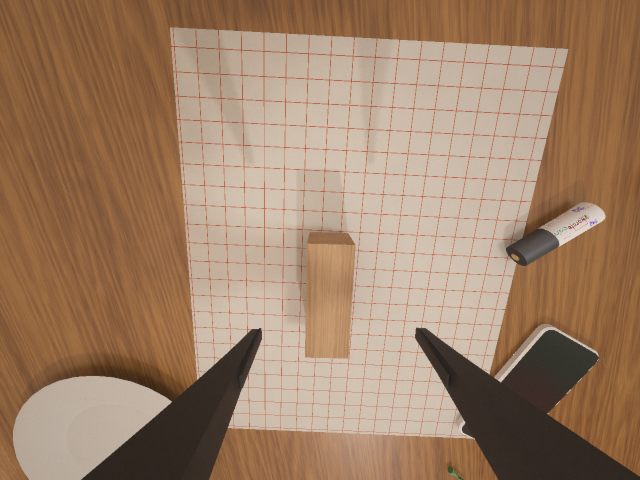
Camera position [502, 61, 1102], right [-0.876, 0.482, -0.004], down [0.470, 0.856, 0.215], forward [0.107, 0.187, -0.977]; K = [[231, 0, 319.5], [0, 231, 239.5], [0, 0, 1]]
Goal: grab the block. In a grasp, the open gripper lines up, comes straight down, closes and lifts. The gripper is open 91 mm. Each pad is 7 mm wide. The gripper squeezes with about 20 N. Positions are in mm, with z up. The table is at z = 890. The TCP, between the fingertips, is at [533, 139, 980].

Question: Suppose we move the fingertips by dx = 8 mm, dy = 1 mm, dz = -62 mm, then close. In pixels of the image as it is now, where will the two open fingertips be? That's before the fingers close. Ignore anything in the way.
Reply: [272, 294] and [377, 294]

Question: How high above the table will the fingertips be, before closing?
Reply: 28 mm

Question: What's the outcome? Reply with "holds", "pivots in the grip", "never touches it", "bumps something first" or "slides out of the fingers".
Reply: holds

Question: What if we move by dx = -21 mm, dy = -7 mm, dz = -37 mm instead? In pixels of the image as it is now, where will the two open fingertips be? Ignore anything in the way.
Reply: [293, 282] and [417, 282]

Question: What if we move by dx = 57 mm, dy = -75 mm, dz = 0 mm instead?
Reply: [104, 272] and [266, 271]

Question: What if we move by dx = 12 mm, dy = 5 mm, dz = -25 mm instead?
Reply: [260, 325] and [389, 324]

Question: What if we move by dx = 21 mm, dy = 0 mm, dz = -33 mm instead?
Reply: [249, 317] and [371, 317]

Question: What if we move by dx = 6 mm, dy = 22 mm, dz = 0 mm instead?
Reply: [272, 365] and [420, 365]

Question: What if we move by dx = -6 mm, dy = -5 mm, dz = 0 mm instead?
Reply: [267, 322] and [421, 321]

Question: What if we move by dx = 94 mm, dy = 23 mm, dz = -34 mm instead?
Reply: [188, 379] and [301, 379]
